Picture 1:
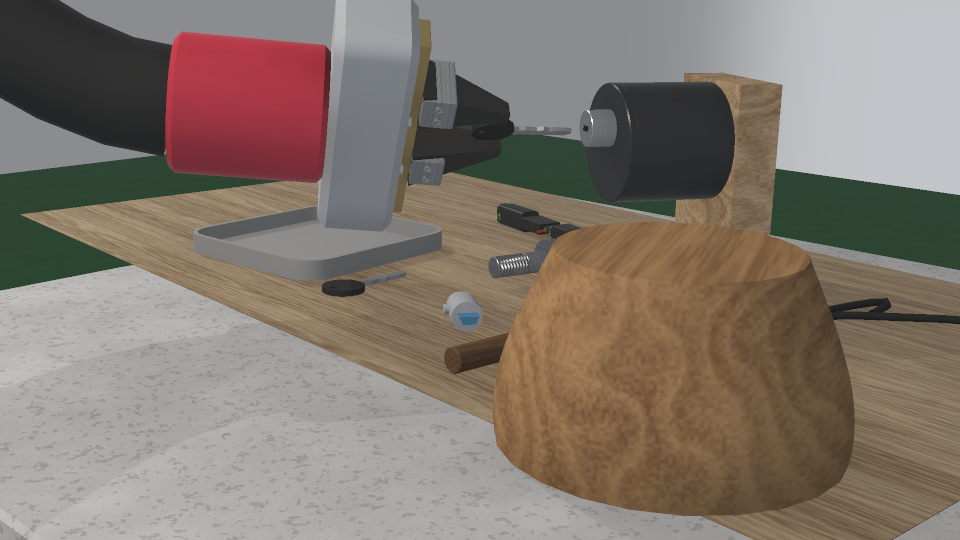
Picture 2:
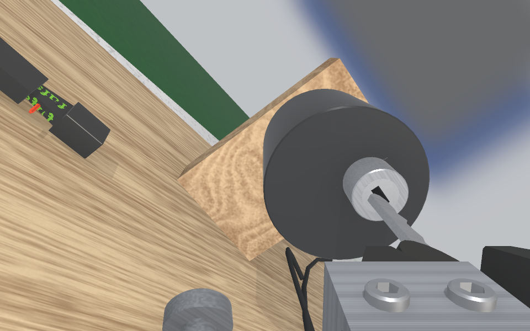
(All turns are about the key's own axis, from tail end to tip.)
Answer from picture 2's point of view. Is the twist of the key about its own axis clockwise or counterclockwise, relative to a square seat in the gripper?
Clockwise

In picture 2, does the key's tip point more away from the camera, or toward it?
Away

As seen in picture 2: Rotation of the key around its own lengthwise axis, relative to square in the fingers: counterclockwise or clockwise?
Clockwise
